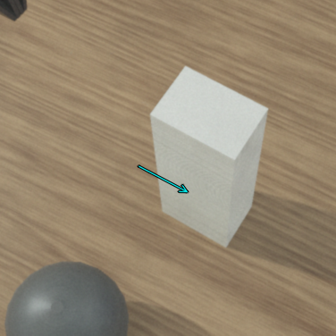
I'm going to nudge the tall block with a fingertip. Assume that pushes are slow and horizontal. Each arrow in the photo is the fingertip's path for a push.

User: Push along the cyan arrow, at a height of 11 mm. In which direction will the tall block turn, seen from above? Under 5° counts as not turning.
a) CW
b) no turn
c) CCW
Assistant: b
